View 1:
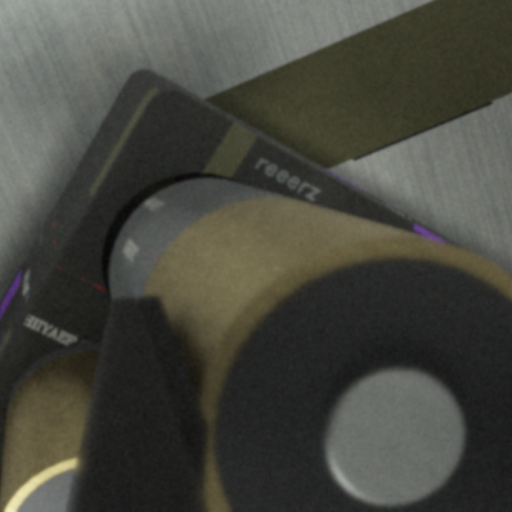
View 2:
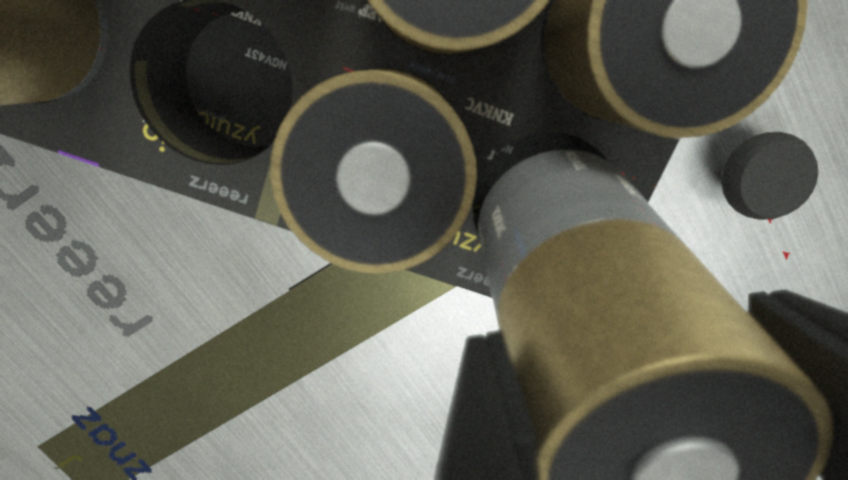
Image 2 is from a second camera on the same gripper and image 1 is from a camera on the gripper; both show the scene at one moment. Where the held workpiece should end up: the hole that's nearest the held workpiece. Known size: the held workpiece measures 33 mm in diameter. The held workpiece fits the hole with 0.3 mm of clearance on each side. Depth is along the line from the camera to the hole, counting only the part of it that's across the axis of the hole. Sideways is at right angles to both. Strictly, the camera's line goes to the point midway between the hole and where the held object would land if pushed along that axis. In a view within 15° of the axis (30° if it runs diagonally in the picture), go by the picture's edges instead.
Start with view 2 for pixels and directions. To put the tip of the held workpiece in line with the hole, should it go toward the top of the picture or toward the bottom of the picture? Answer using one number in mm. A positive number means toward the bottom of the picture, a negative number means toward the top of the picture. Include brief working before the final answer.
Tip at (556, 224), hole at (546, 206)
Gap along the axis ≈ 9.5 mm
Pushed straight in, it lands at (545, 212)
Its miss has a component of 5.6 px toward the bottom of the picture
Scale that way ≈ 4.28 px/mm
Offset = 5.6 / 4.28 = 1.3 mm
Final answer: -1.3
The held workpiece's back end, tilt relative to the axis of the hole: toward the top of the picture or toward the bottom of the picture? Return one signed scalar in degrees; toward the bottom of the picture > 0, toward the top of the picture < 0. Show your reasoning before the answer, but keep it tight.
Tip at (556, 224)
50 mm back along its center line: (644, 399)
If it were straight, that would be at (654, 338)
The difference has a component of 65.4 px toward the bottom of the picture
At about 7.06 px/mm, that's 65.4 / 7.06 = 9.3 mm
Its back end leans asin(9.3 / 50) = 11° that way, so its tip points toward the top of the picture
Final answer: +11
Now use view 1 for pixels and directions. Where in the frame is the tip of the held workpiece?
(205, 274)
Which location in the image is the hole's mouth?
(192, 260)
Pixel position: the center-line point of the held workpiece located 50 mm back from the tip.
(332, 383)
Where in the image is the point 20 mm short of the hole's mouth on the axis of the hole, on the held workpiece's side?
(218, 308)
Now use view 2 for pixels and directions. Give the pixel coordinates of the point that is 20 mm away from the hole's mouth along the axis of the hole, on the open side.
(569, 232)
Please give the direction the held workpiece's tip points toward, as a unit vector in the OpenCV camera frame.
[-0.03, -0.47, 0.88]
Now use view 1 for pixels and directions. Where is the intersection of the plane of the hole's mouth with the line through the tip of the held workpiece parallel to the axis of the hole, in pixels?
(193, 253)
